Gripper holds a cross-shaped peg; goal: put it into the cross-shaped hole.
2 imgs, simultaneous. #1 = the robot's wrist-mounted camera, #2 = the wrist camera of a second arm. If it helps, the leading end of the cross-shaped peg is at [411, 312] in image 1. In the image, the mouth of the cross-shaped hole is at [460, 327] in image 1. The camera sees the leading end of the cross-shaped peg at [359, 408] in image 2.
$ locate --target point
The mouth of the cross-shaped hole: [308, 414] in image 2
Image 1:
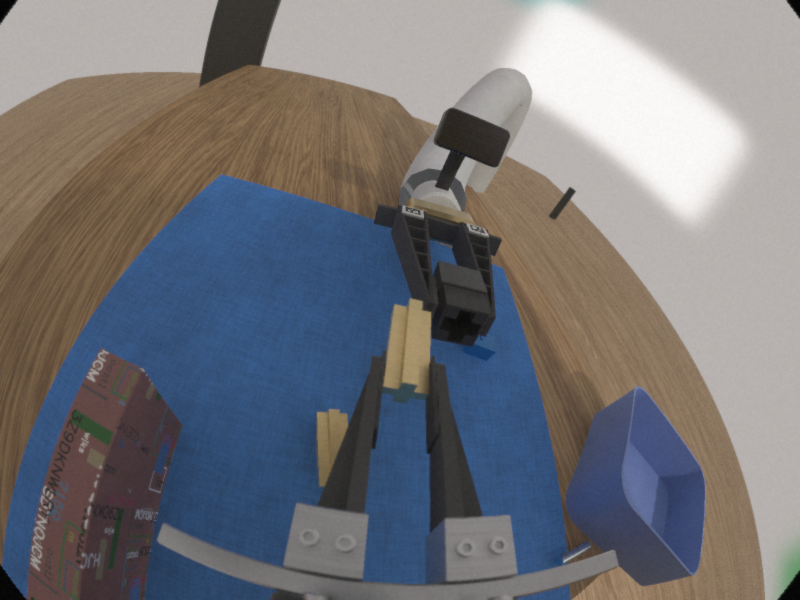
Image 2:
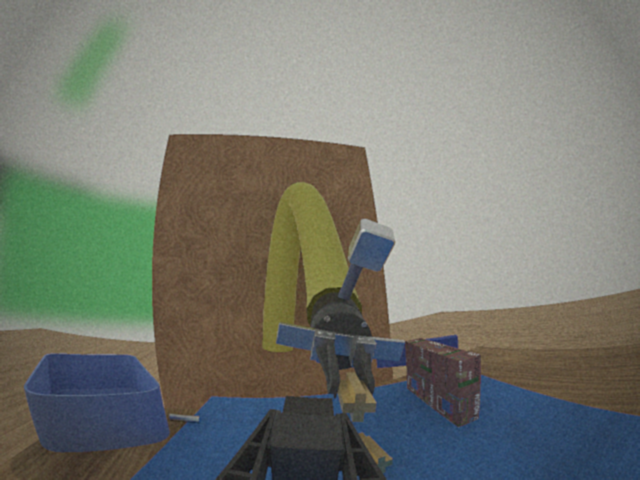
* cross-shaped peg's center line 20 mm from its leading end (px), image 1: [408, 348]
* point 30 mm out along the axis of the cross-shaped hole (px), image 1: [469, 374]
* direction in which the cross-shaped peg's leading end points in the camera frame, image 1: [0.08, -0.70, 0.71]
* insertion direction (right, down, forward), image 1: [0.03, -0.56, 0.83]
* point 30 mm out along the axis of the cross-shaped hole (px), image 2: [309, 386]
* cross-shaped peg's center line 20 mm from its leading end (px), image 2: [353, 394]
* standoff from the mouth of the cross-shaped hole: 2 mm
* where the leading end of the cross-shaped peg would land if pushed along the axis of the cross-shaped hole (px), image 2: [360, 409]
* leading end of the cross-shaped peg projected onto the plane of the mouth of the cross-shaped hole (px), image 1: [411, 310]
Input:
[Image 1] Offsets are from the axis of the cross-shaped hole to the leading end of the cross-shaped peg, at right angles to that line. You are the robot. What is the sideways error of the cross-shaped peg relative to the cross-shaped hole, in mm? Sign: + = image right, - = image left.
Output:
-22 mm
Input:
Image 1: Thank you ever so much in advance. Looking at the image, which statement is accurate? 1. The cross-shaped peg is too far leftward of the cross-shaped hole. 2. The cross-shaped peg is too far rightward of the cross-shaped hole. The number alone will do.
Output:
1
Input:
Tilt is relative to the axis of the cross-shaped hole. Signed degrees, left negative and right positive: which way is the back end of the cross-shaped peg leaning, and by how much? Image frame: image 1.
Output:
-5°
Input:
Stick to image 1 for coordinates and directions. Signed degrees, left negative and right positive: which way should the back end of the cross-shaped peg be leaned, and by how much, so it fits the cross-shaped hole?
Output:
+5°
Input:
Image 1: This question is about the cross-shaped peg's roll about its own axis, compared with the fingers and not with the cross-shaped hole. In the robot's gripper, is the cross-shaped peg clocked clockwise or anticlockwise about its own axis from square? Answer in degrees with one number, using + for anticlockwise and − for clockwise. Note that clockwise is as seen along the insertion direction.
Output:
-6
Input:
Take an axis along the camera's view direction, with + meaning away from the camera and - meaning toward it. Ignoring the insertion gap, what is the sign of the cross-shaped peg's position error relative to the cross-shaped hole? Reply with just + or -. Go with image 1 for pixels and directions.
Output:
-
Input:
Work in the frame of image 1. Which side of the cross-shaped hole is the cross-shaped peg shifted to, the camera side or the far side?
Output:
The camera side, 13 mm.
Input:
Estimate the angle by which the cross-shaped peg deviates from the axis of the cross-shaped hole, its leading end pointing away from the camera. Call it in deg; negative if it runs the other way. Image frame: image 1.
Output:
-10
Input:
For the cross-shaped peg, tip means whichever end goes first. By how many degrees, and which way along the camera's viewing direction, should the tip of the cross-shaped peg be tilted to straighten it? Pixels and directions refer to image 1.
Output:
10° away from the camera
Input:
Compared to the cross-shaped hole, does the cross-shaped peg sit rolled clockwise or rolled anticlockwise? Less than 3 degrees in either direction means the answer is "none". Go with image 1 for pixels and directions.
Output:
none
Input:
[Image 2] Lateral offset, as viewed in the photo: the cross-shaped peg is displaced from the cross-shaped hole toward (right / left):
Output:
Right
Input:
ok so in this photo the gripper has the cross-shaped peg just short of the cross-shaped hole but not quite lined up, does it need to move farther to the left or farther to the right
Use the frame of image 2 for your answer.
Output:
farther to the left
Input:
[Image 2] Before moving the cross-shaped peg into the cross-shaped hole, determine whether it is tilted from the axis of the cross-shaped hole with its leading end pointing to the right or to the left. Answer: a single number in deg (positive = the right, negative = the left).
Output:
+1
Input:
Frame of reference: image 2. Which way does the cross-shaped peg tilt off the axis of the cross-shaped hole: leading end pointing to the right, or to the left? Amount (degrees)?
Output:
1 degree right
